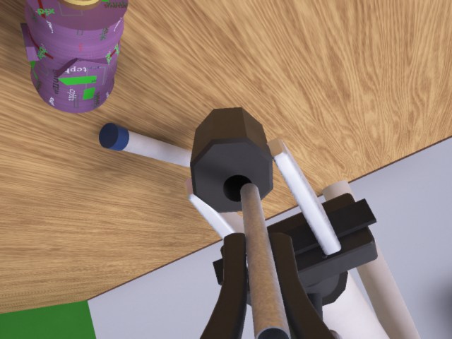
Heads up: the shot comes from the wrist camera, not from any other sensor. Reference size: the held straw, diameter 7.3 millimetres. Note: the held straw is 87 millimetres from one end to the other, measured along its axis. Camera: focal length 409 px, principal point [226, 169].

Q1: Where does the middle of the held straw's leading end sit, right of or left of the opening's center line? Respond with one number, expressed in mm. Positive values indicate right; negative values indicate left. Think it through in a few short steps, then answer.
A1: Leading end at [249, 191], opening at [238, 188]
Gap along the axis ≈ 6.5 mm
Pushed straight in, it lands at [248, 184]
Its miss has a component of 10.8 px right
Scale that way ≈ 2.39 px/mm
Offset = 10.8 / 2.39 = 4.5 mm
=> 4.5
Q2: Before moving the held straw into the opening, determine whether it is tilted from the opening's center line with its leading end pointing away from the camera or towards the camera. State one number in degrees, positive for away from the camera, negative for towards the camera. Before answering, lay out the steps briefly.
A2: Leading end at [249, 191]
50 mm back along its center line: [259, 252]
If it were straight, that would be at [260, 269]
The difference has a component of 16.9 px towards the camera
At about 2.83 px/mm, that's 16.9 / 2.83 = 6.0 mm
Its tail end leans asin(6.0 / 50) = 7° that way, so its leading end points away from the camera
=> 7
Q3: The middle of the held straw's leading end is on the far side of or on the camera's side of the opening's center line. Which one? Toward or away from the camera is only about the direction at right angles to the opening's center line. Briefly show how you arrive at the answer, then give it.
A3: Leading end at [249, 191], opening at [238, 188]
Gap along the axis ≈ 6.5 mm
Pushed straight in, it lands at [248, 184]
Its miss has a component of 2.6 px towards the camera
Scale that way ≈ 2.14 px/mm
Offset = 2.6 / 2.14 = 1.2 mm
=> Camera's side
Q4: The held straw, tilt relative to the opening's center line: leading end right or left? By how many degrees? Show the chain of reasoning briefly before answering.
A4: Leading end at [249, 191]
50 mm back along its center line: [259, 252]
If it were straight, that would be at [260, 269]
The difference has a component of 0.1 px right
At about 3.46 px/mm, that's 0.1 / 3.46 = 0.0 mm
Its tail end leans asin(0.0 / 50) = 0° that way
=> 0°
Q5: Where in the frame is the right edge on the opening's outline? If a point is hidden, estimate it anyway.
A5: [253, 186]
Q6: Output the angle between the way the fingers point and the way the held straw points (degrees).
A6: 16°
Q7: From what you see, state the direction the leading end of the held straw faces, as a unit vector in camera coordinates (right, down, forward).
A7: [0.00, -0.29, 0.96]
